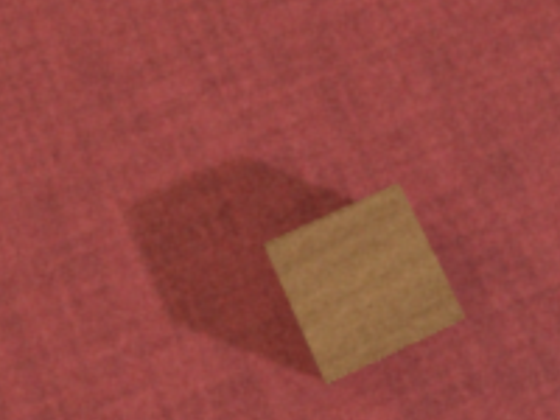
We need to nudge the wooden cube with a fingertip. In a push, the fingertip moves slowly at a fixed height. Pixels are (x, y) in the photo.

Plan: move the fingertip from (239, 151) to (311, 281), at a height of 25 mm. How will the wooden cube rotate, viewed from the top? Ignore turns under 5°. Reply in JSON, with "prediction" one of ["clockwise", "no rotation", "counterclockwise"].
{"prediction": "counterclockwise"}
